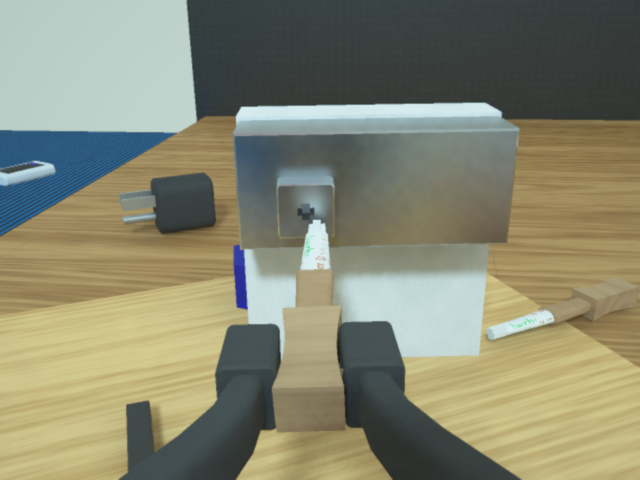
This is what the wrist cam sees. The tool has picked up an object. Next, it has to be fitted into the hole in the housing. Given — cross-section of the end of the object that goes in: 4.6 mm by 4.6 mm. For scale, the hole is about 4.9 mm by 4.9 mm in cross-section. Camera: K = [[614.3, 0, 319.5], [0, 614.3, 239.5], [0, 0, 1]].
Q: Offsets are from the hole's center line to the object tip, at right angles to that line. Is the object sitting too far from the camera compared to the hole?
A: Yes
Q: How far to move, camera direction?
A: 3.8 mm toward the camera.
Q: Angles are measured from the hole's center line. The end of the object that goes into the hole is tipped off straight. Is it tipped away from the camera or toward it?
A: toward
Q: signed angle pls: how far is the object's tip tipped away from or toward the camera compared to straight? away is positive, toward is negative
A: -5°
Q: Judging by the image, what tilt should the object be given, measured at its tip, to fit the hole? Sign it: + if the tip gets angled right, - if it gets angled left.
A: -2°
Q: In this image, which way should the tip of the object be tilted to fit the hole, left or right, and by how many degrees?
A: Left, 2 degrees
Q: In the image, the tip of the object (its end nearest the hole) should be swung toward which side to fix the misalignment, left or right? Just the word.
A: left
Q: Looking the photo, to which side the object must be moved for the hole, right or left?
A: Left
